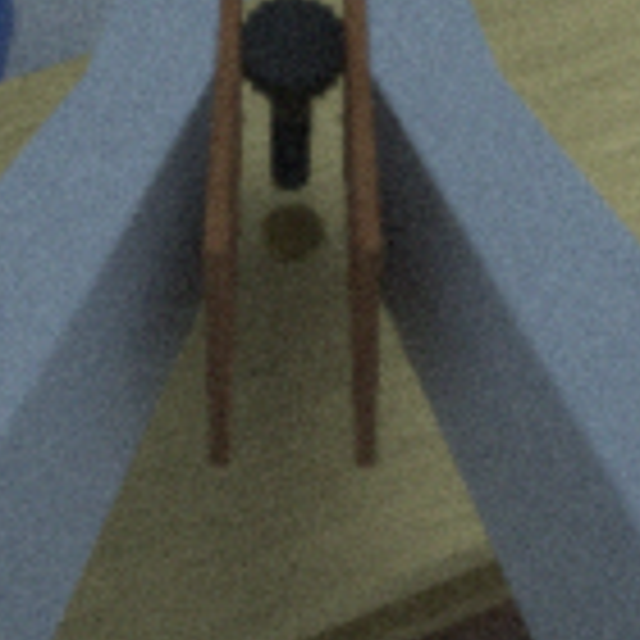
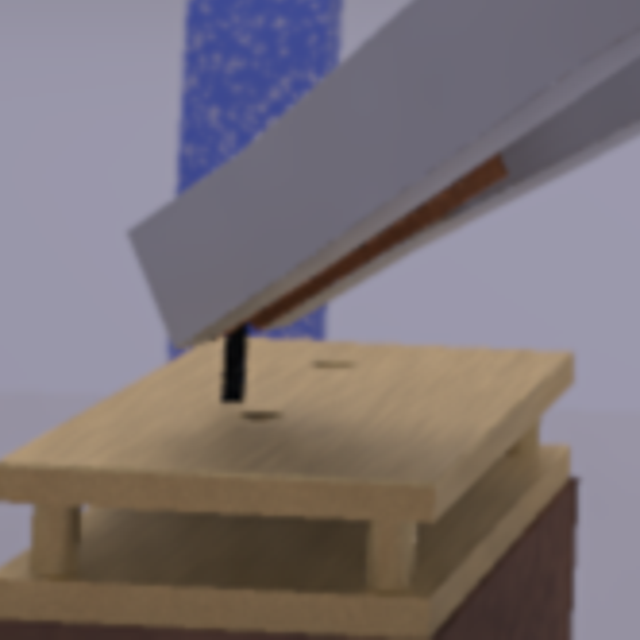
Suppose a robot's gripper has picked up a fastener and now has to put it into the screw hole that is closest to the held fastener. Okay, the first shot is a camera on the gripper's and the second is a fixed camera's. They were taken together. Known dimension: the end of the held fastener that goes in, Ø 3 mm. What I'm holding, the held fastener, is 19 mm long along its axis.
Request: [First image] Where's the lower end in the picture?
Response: (290, 173)
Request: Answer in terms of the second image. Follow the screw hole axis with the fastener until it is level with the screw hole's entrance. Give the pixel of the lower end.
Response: (231, 411)
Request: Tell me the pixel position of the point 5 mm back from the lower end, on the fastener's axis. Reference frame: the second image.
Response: (235, 355)
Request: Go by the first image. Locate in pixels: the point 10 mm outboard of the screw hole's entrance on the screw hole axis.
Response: (293, 162)
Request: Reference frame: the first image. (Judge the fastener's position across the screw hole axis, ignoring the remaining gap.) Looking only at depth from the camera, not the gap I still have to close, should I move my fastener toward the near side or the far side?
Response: Toward the near side.
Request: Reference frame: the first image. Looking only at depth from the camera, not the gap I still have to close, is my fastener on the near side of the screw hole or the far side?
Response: It's on the far side.
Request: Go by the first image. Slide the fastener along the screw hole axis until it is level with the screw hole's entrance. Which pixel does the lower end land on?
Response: (290, 181)
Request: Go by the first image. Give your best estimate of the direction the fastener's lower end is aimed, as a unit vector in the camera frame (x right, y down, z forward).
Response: [-0.01, 0.54, 0.84]
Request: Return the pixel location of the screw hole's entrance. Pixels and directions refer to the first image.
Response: (293, 227)
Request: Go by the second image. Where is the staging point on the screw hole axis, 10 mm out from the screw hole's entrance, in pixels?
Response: (264, 323)
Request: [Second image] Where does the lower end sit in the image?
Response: (232, 401)
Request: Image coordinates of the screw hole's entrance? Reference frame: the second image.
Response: (259, 415)
